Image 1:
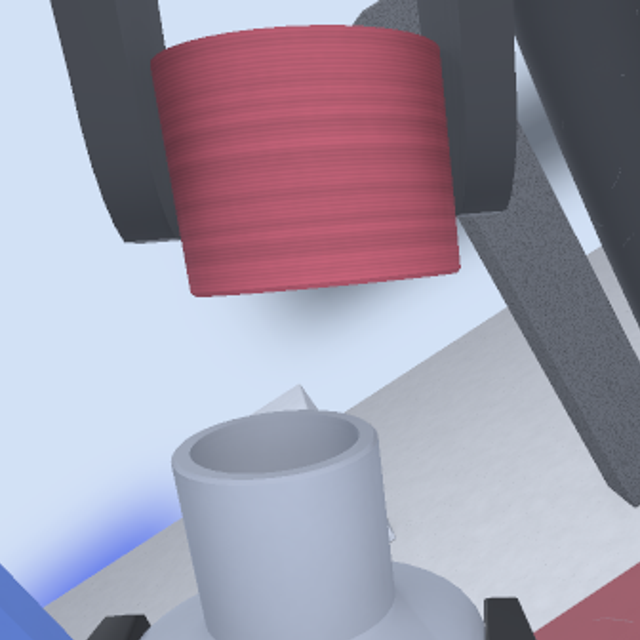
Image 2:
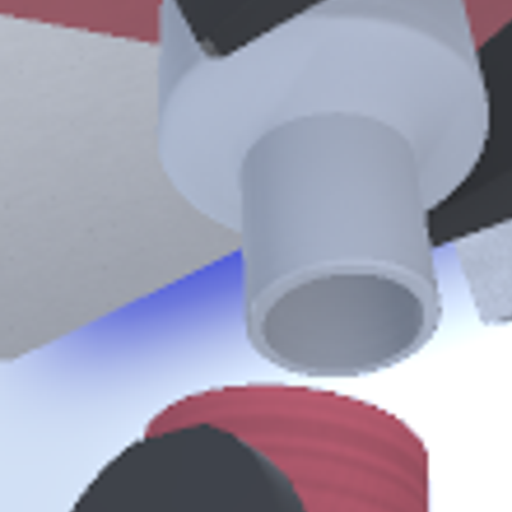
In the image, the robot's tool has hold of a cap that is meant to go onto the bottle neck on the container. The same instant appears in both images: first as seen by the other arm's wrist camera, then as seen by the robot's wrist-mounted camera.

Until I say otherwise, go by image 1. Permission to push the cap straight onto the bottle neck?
No. Tilt the cap's back end 9° toward the viewer, pivoting on its leading end. Shift the cap 6 mm to the left and 2 mm toward the viewer. Then slide it straight on.
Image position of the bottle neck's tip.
(276, 441)
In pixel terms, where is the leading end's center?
(329, 284)
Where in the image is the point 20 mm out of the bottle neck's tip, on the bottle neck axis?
(232, 170)
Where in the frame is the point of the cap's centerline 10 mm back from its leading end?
(310, 144)
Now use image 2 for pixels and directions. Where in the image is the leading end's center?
(285, 449)
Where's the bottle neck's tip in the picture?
(344, 323)
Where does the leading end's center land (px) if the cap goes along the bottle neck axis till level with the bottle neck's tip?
(277, 304)
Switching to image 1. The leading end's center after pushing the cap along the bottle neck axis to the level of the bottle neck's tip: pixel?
(346, 423)
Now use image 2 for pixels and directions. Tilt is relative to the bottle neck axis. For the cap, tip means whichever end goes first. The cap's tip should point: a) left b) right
a
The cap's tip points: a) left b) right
b
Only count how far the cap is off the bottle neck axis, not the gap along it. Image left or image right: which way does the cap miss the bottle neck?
Image left
